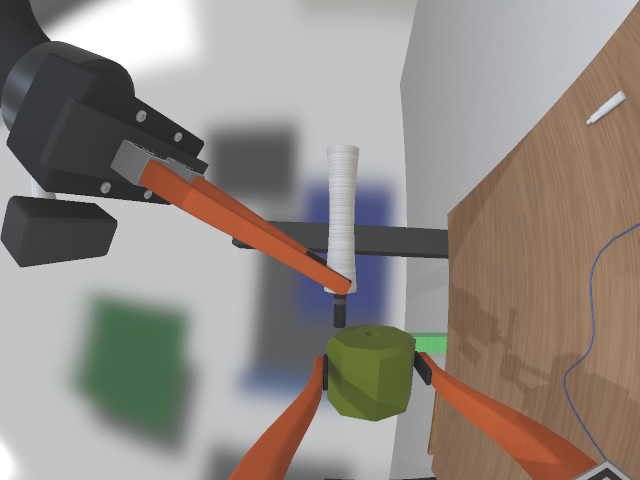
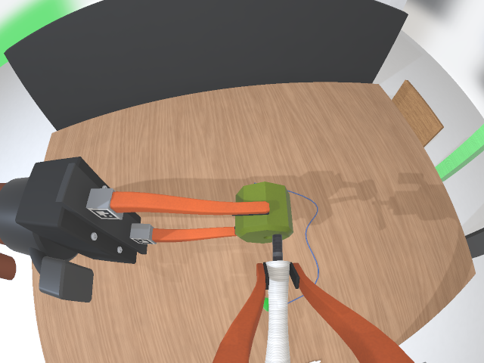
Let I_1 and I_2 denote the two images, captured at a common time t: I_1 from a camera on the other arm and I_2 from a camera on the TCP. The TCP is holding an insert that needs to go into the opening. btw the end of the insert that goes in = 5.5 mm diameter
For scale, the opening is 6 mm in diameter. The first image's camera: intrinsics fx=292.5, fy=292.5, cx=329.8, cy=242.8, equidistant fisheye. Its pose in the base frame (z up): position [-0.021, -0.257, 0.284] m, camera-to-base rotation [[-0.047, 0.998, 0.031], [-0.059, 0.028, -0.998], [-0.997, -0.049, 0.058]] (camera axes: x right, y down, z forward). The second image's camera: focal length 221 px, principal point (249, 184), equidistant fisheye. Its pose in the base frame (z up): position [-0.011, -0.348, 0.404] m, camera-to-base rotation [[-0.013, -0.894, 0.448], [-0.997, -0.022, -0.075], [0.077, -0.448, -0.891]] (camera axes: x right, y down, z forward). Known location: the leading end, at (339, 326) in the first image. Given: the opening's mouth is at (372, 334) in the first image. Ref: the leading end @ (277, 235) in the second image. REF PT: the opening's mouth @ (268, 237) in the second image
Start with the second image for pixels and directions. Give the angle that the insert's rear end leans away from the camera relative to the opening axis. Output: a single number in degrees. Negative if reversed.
+1

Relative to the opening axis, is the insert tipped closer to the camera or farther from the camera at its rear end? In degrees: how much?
farther, 1 degree

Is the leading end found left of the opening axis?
no

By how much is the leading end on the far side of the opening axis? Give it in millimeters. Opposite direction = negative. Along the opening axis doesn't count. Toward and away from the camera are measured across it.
-13

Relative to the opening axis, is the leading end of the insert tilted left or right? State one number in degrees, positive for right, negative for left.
+2

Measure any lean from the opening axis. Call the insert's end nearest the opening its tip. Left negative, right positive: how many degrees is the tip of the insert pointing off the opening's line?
2°

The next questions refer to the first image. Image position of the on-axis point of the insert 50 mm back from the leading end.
(342, 203)

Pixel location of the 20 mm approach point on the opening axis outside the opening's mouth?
(374, 285)

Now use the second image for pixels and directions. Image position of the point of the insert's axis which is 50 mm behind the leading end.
(278, 325)

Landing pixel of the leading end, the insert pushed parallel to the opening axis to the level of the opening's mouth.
(276, 231)

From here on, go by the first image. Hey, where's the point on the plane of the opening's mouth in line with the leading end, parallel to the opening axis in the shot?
(339, 331)

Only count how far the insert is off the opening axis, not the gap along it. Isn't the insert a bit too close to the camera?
No

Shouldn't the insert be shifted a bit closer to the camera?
Yes
